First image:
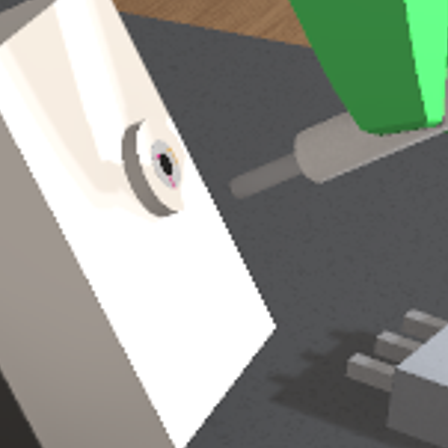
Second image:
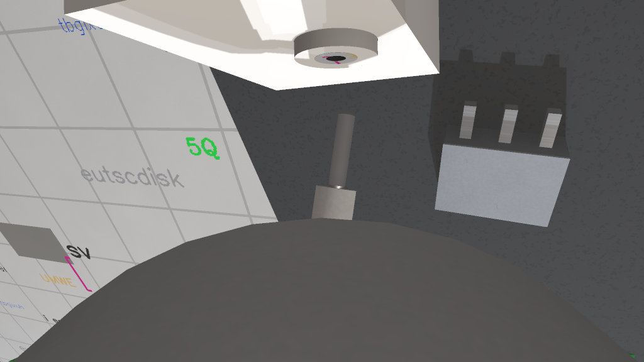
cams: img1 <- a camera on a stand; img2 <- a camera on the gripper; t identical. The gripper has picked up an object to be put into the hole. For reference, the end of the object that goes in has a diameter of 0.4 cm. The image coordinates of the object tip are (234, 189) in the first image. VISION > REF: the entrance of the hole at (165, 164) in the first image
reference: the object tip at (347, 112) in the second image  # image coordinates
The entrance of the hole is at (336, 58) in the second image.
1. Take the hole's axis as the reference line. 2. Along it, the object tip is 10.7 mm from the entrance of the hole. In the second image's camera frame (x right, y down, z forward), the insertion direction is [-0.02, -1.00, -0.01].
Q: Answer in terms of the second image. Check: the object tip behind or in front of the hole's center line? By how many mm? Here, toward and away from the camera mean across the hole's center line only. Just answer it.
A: Behind, 8.6 mm
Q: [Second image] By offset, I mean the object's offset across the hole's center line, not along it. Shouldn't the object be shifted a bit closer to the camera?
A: Yes
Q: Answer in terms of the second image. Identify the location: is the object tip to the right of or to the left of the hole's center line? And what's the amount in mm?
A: Right, 2.3 mm
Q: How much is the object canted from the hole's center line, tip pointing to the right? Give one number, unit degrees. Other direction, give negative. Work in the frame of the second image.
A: 9
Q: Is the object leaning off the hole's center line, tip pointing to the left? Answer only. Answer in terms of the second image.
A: No
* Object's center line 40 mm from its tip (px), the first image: (412, 113)
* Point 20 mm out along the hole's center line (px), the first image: (258, 127)
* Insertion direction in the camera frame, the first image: [-0.79, 0.27, 0.55]
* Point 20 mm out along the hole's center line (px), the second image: (337, 150)
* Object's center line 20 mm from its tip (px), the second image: (335, 196)
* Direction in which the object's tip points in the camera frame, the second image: [0.14, -0.99, -0.01]
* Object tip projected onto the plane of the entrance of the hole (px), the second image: (346, 67)
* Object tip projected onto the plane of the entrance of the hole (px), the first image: (185, 208)
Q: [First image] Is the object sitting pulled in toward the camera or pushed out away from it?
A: Pushed out away from the camera, 1.2 mm.
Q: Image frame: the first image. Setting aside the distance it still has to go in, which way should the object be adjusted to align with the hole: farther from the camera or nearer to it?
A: Nearer
